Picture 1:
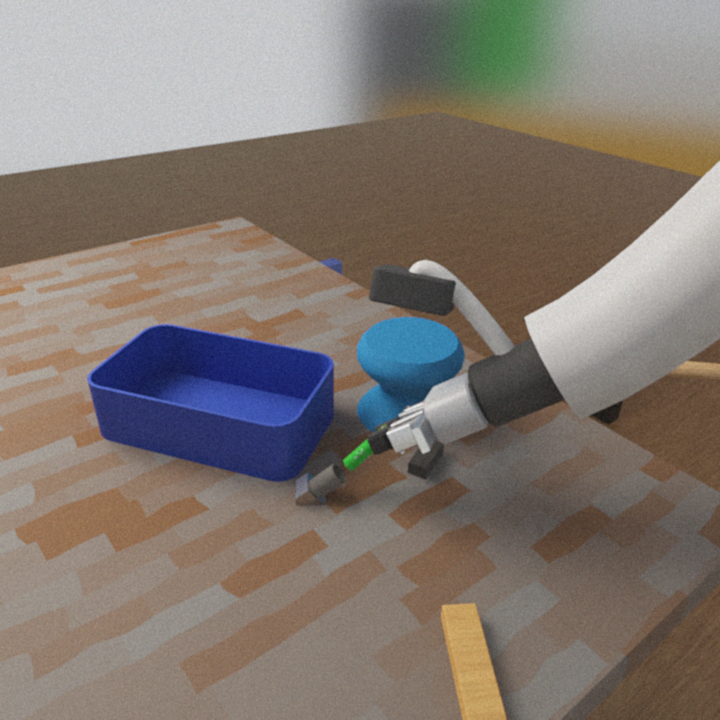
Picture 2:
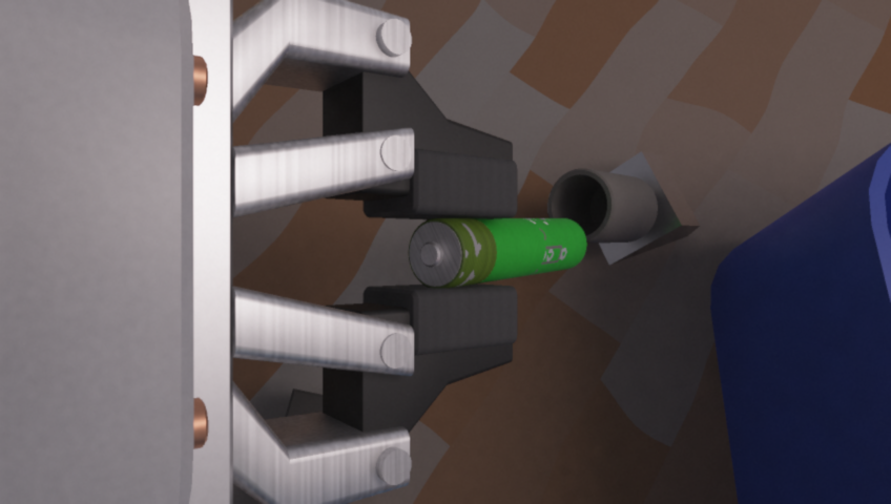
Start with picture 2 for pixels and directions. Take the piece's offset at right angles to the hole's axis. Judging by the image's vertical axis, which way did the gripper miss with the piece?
Down
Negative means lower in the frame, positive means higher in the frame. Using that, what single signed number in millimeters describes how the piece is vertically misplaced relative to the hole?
-8 mm
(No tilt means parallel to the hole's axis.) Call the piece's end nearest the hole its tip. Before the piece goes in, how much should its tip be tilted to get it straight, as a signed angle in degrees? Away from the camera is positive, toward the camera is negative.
-6°
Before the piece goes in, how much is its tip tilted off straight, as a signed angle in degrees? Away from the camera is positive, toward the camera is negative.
+6°
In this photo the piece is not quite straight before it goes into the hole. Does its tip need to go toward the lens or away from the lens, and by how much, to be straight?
Toward the lens, 6°
